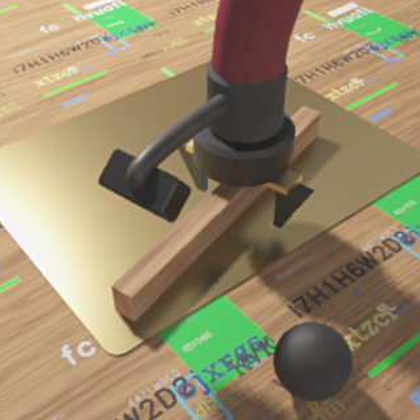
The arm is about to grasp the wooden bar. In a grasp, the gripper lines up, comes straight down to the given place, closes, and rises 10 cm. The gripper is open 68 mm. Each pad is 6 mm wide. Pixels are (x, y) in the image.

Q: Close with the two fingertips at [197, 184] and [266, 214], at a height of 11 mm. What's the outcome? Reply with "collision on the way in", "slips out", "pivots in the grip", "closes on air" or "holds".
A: holds
